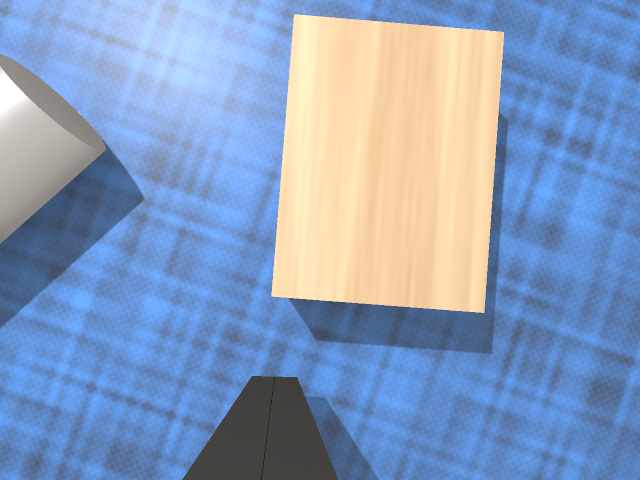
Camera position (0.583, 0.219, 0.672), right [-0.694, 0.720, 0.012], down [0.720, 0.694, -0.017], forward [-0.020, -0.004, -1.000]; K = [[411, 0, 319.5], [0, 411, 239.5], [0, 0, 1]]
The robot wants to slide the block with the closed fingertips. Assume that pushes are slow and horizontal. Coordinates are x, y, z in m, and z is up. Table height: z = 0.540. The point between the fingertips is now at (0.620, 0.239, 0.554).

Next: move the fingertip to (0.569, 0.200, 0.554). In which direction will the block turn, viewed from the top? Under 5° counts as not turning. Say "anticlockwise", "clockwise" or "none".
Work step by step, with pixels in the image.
The push goes from (276, 389) to (301, 166).
In the image, it goes mostly up.
The center of mass is at (380, 172).
The push's line passes left of the center of mass.
Pushing up, left of the center of mass, turns it clockwise.
Answer: clockwise
